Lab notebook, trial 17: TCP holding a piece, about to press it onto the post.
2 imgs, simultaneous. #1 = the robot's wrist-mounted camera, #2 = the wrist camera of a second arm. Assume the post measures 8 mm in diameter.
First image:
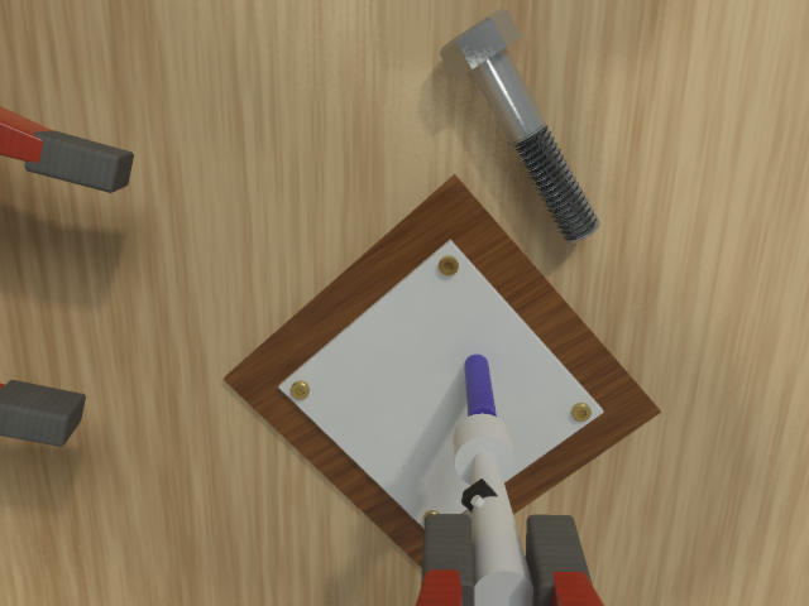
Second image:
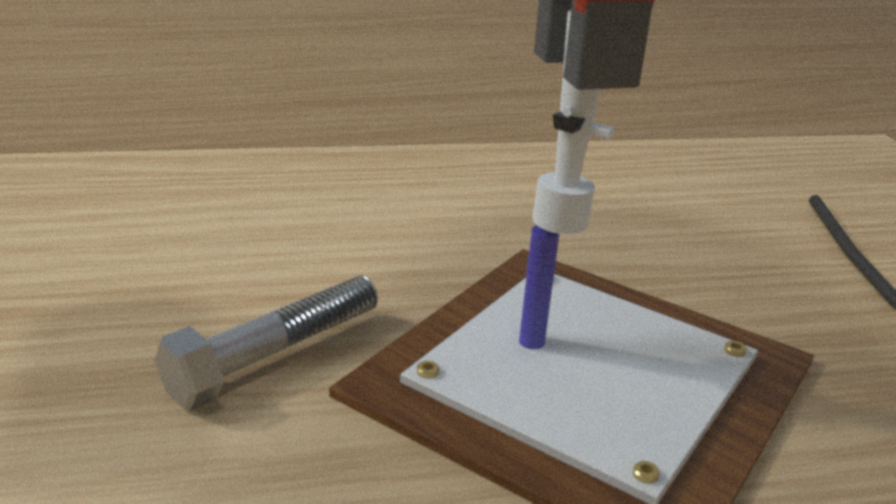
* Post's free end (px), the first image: x=482, y=421
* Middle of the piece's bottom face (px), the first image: x=481, y=438
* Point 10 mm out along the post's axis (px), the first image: x=484, y=439
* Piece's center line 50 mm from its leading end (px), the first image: x=499, y=568
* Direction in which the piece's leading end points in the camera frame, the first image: [0.03, -0.35, 0.93]
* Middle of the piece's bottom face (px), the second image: x=560, y=222
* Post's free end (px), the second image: x=545, y=230
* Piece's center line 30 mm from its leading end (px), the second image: x=576, y=119
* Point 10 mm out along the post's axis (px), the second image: x=549, y=197
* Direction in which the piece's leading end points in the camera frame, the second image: [-0.08, 0.89, 0.45]
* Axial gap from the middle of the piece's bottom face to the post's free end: 2 mm
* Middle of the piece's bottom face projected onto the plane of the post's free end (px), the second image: x=559, y=230
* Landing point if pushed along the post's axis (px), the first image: x=480, y=433
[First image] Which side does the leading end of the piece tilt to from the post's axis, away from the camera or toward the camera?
Toward
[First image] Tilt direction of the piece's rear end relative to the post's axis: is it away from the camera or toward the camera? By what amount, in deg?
Away, 2°
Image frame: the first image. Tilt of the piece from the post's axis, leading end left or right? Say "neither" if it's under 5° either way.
neither
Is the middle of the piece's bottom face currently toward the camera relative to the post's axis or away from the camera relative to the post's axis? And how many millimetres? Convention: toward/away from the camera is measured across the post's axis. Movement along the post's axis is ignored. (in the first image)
Away, 4 mm
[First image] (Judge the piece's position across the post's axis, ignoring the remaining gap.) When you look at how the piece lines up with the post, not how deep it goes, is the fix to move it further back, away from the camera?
No
